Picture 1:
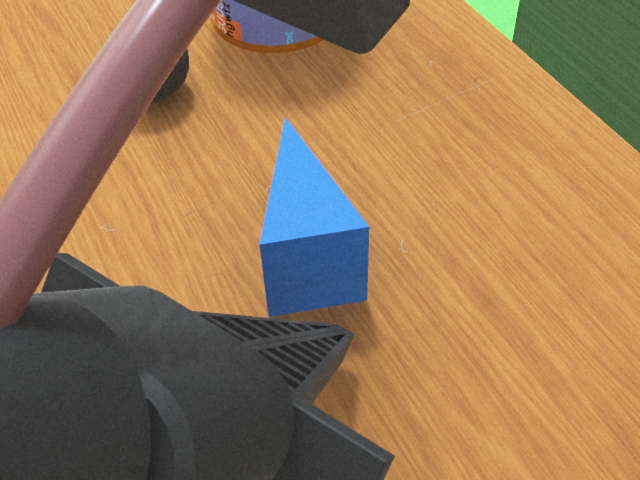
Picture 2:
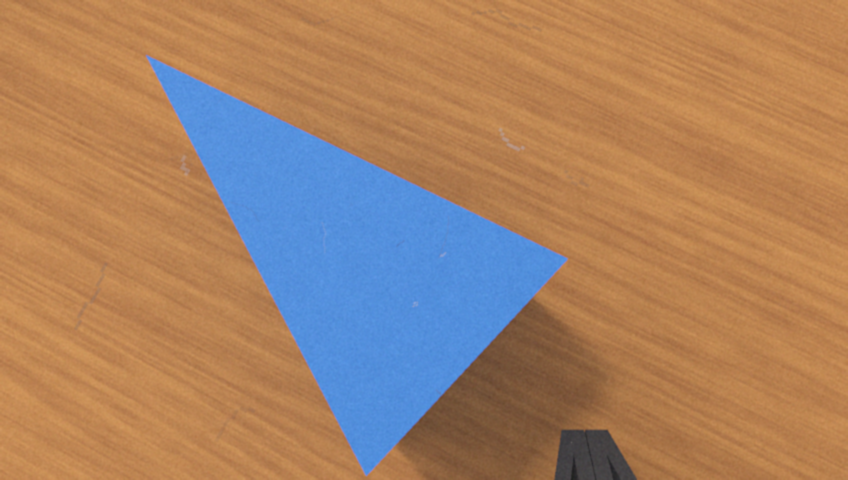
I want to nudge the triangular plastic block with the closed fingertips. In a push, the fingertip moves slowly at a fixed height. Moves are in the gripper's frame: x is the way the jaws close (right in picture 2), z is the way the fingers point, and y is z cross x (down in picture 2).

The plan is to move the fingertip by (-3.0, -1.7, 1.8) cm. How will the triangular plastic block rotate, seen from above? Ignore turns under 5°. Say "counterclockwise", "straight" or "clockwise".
straight

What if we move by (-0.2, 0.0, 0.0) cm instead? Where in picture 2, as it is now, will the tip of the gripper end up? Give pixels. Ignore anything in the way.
(567, 450)
